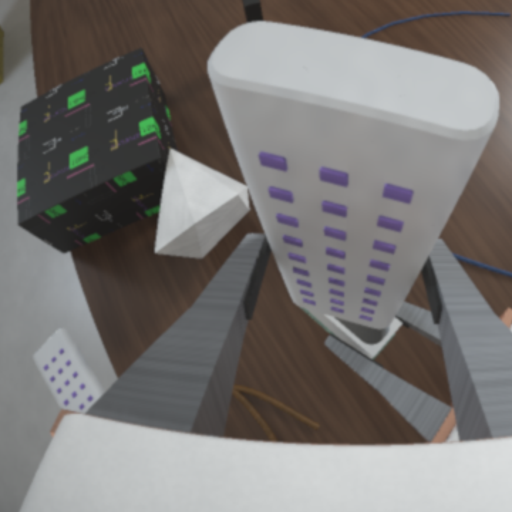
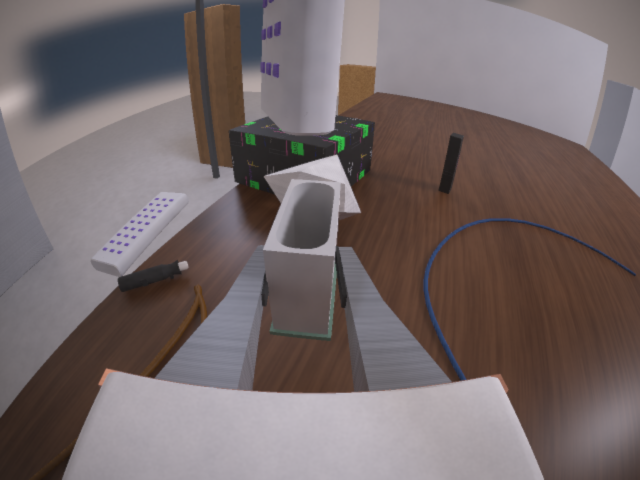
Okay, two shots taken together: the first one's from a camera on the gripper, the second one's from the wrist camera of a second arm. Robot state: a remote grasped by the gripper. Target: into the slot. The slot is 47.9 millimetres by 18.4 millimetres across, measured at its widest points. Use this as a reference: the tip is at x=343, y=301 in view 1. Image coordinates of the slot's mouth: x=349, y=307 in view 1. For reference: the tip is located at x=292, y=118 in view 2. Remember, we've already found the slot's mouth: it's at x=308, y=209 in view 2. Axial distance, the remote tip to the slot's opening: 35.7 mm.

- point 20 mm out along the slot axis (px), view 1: x=350, y=298
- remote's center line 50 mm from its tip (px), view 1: x=344, y=261
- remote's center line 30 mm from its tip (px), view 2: x=296, y=29
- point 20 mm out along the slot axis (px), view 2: x=309, y=161
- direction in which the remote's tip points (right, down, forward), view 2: [-0.06, 0.81, 0.58]
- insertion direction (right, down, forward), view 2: [-0.03, 0.79, 0.61]
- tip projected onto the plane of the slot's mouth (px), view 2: x=293, y=209
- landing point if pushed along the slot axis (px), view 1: x=342, y=315
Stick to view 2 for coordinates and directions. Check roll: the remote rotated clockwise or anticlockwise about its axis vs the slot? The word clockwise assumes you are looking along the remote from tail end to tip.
anticlockwise
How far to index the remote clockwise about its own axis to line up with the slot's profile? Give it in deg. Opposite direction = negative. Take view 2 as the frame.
+25
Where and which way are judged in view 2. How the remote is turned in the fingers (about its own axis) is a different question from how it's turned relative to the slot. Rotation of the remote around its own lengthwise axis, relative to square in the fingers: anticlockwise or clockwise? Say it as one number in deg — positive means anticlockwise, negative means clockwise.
-15
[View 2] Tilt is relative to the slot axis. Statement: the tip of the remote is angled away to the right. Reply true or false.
false
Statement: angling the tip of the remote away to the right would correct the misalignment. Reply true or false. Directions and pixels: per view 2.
true
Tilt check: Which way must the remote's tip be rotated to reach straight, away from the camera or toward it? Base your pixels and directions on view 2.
The tip must be rotated 2° away from the camera.
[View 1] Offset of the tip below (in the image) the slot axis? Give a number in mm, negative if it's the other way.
+4.7
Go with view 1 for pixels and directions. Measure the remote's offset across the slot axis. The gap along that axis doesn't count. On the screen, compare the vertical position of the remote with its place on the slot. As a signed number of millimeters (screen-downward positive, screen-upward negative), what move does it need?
-4.7 mm
